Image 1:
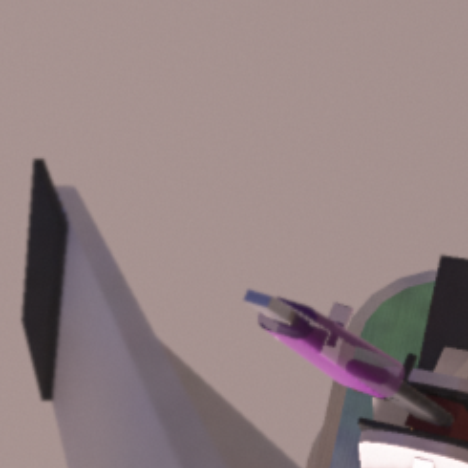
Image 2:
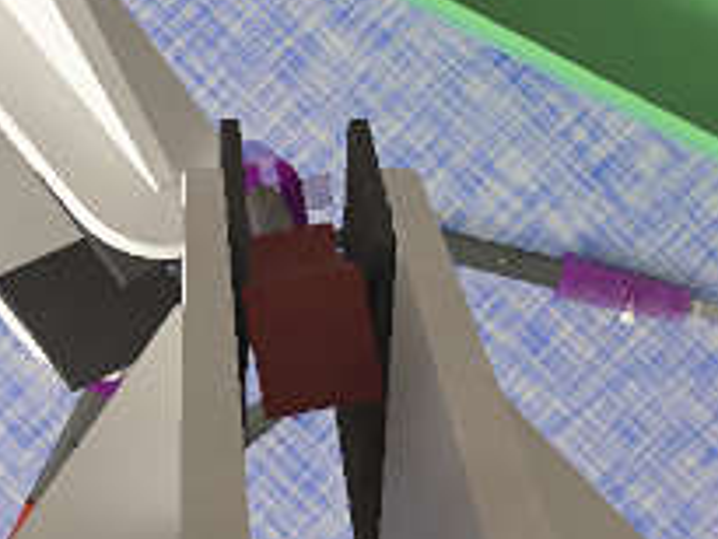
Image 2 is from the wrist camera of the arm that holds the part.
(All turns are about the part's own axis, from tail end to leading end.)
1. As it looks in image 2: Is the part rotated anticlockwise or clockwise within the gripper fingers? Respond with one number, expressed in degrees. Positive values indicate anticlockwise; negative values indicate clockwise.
+11
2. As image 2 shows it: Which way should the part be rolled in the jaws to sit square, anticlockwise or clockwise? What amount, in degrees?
clockwise, 11°
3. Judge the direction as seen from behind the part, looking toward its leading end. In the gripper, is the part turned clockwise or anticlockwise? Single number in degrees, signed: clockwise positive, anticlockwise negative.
-11
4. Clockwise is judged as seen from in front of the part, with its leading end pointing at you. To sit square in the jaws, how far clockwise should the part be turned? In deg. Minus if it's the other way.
-11
